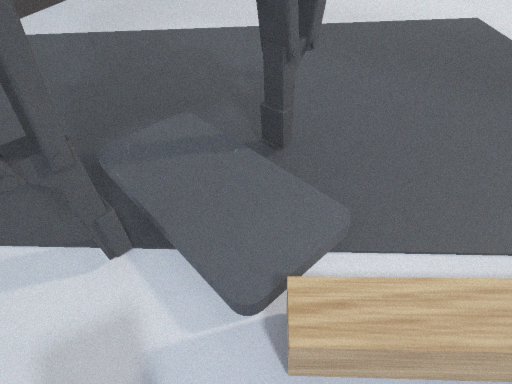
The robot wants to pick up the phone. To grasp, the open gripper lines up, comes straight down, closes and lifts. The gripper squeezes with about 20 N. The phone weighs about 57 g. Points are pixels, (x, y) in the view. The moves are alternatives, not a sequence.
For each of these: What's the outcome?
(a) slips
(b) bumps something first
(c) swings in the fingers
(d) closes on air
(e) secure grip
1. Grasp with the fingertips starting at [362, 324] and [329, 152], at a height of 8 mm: b
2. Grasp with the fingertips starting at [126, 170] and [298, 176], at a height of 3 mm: b
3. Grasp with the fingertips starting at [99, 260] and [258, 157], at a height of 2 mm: e
